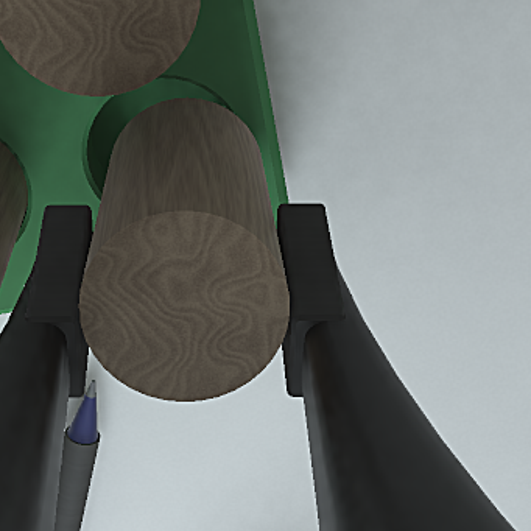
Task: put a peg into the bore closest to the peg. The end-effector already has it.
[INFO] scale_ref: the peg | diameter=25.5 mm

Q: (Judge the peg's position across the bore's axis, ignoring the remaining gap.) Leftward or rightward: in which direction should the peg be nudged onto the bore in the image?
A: Leftward
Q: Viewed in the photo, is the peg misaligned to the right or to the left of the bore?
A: Right
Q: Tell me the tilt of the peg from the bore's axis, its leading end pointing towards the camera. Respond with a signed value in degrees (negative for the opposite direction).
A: -4
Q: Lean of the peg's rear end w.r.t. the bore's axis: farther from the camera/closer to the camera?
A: closer
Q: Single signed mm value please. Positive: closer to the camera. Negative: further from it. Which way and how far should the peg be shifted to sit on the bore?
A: 2.0
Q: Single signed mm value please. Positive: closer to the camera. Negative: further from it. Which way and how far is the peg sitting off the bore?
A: -2.0
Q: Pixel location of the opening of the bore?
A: [163, 154]
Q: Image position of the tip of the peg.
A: [186, 172]
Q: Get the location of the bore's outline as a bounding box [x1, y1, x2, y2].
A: [86, 79, 241, 224]
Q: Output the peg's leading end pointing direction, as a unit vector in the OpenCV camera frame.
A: [0.02, -0.37, 0.93]
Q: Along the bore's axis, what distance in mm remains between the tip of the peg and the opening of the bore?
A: 3.1 mm
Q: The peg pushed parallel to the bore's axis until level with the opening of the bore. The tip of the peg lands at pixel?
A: [186, 165]
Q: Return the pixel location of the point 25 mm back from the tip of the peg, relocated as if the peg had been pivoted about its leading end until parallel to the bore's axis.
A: [186, 236]
